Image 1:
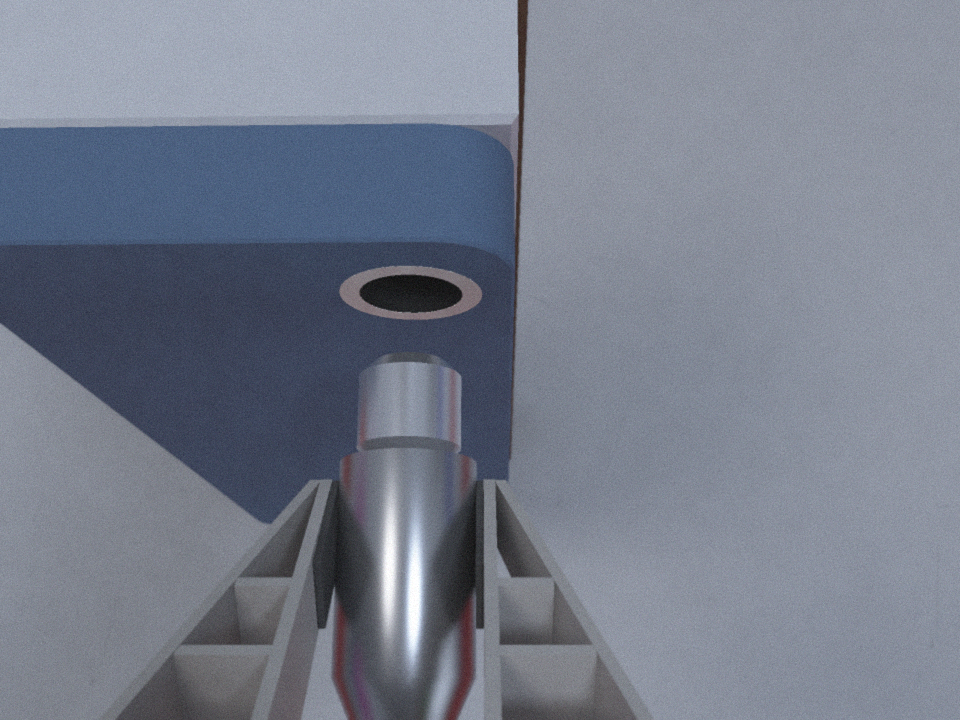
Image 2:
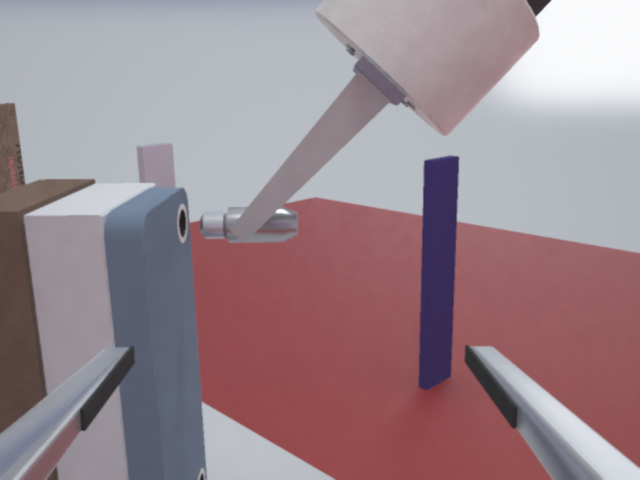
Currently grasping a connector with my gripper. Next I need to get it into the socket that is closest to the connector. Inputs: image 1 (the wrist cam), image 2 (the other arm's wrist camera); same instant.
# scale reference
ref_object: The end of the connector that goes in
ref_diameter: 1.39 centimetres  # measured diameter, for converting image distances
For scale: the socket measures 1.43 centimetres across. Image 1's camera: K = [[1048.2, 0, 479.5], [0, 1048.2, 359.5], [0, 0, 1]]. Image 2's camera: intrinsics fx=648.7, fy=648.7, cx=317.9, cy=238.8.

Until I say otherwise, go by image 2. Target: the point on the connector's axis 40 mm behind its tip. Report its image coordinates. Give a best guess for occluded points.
[281, 224]
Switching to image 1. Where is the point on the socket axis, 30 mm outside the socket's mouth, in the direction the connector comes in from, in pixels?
[406, 509]
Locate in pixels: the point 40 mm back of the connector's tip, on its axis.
[404, 668]
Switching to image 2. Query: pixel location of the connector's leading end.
[201, 224]
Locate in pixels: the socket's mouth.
[182, 223]
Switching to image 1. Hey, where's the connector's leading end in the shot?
[410, 363]
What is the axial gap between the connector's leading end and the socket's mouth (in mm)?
10 mm
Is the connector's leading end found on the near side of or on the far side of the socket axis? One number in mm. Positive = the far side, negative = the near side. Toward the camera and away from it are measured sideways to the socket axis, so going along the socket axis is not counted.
1
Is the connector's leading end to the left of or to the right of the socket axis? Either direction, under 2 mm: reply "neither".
neither
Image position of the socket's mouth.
[411, 294]
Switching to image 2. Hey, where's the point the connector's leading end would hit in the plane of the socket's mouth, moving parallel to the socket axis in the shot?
[182, 225]
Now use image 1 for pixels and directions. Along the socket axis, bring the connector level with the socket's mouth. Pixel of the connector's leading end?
[412, 296]
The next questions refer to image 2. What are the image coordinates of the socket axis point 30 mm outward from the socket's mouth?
[241, 222]
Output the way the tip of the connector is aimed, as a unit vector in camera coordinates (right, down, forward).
[-1.00, 0.01, 0.05]
